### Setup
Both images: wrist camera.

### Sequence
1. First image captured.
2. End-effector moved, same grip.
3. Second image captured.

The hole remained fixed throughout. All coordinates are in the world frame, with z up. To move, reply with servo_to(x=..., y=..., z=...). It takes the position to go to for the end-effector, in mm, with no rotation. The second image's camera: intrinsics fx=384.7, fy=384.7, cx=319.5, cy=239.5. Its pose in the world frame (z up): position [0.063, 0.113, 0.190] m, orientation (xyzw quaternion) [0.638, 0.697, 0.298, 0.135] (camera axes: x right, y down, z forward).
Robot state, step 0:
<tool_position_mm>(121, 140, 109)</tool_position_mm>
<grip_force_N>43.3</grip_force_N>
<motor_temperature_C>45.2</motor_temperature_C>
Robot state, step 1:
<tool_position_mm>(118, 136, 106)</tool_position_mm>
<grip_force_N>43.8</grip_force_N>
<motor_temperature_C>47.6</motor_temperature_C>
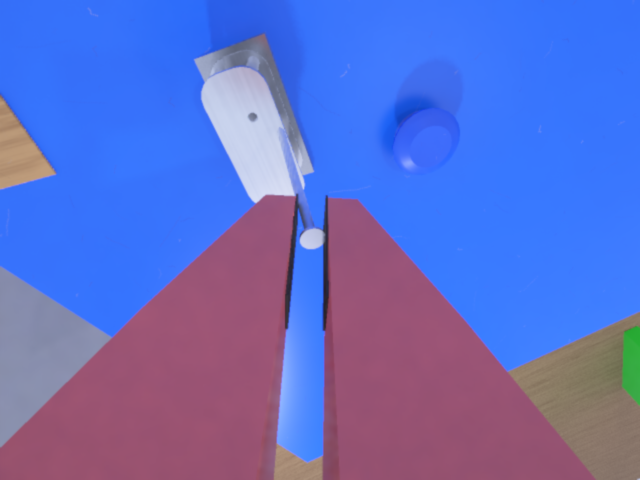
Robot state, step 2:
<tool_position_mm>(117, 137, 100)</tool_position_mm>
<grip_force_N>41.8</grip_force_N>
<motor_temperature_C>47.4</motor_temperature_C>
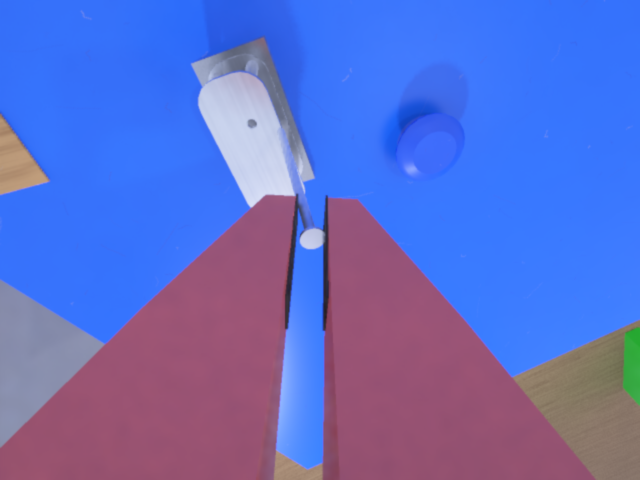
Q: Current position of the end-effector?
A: (117, 137, 100)
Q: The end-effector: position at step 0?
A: (121, 140, 109)
